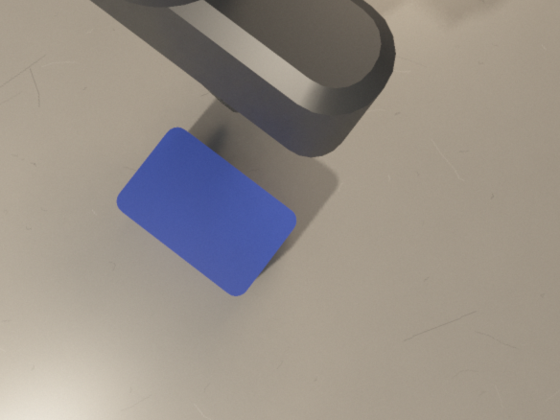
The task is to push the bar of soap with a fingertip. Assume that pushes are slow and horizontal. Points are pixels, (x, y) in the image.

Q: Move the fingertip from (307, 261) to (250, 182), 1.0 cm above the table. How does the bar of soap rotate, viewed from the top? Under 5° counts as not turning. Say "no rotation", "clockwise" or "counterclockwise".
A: counterclockwise

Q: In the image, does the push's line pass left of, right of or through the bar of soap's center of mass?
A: Right of it

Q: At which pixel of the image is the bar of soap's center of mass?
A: (210, 212)
